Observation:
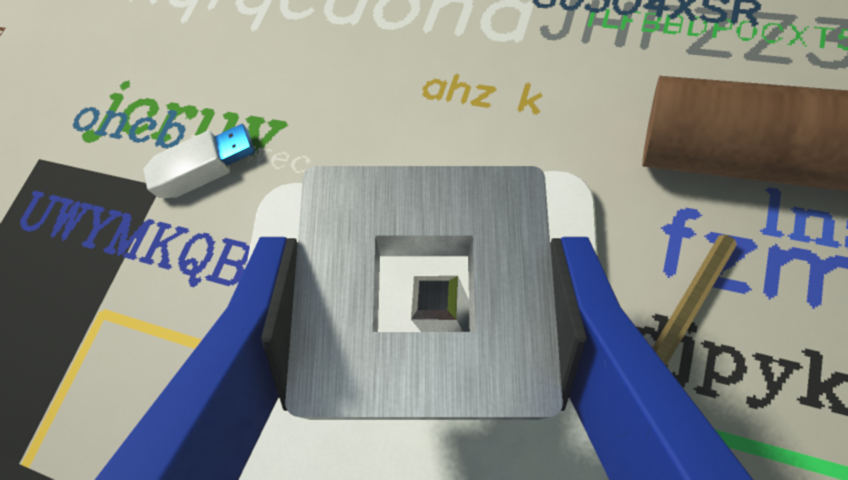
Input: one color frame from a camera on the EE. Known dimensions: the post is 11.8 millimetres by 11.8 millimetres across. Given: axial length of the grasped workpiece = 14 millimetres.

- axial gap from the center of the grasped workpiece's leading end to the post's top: 13 mm
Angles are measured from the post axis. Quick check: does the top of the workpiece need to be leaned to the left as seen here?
Yes.
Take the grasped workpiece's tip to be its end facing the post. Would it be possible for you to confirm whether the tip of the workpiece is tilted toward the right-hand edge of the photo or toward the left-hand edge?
It is tilted toward the left-hand edge.
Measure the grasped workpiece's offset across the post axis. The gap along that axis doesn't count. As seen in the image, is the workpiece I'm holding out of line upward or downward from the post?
downward
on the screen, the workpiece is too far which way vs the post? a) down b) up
a
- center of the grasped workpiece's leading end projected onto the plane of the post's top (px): (434, 315)
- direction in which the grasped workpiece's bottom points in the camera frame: [0.00, 0.33, 0.94]
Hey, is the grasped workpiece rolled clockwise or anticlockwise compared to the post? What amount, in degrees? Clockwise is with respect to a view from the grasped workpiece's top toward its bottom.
anticlockwise, 3°
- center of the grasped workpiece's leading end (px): (424, 299)
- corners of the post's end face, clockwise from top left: (419, 280), (449, 280), (447, 309), (417, 309)
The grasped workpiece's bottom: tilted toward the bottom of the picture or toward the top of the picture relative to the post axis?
up
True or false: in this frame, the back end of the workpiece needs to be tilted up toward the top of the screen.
True
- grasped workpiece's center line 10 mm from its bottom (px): (424, 287)
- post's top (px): (433, 295)
